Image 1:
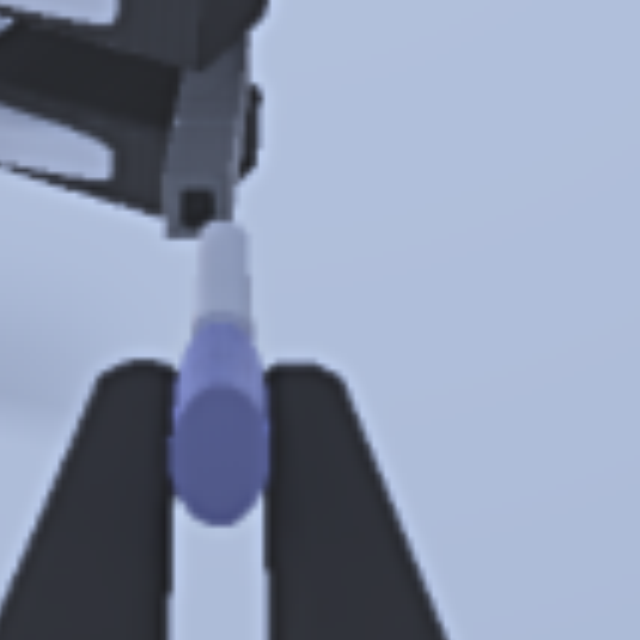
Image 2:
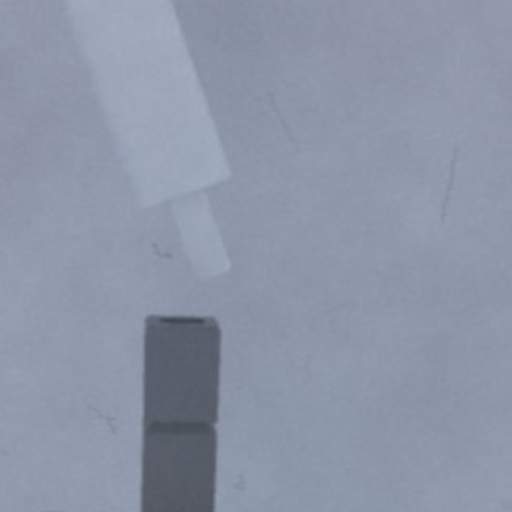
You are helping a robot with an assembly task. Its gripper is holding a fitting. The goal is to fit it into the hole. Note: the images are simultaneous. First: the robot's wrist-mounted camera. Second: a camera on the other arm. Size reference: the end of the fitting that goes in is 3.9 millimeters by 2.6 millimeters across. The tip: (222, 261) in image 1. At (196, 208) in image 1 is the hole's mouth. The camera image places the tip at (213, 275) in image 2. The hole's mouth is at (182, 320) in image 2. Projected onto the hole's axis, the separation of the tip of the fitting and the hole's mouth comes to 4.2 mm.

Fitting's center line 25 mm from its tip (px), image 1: (221, 318)
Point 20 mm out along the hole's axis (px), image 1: (177, 328)
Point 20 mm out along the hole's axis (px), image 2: (188, 110)
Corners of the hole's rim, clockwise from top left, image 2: (159, 317), (203, 318), (205, 324), (159, 323)
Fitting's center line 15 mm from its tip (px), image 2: (161, 128)
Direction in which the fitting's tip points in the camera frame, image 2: [0.33, 0.92, 0.20]
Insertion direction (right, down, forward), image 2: [-0.04, 0.97, 0.25]
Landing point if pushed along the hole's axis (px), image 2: (211, 316)
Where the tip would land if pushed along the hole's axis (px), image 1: (225, 238)
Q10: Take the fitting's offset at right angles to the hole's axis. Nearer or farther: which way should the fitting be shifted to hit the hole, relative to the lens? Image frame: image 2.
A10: Nearer
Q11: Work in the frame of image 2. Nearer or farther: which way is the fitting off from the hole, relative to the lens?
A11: Farther
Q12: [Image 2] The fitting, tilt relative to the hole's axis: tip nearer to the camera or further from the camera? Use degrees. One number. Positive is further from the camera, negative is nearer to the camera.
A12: -2
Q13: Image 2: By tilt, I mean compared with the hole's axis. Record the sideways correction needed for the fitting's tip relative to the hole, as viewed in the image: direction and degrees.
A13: Left, 21°
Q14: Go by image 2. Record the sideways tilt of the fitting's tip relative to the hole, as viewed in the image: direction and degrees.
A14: Right, 21°
